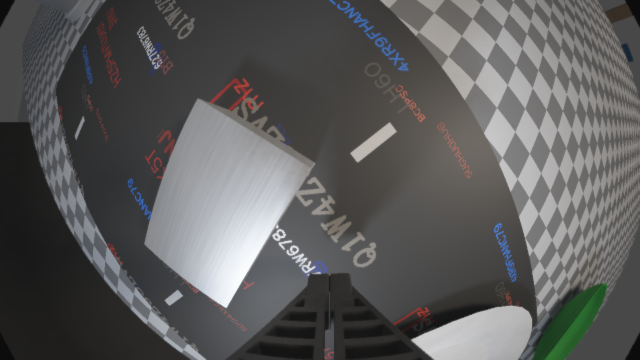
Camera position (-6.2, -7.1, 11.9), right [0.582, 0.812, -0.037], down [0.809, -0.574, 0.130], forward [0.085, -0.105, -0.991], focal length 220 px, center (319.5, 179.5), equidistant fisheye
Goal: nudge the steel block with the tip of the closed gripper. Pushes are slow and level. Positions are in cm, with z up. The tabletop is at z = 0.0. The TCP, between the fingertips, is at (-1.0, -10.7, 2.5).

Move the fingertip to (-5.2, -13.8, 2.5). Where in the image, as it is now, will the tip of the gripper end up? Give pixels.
(231, 248)

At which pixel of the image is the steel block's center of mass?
(221, 206)

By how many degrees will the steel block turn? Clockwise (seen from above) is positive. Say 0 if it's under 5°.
22
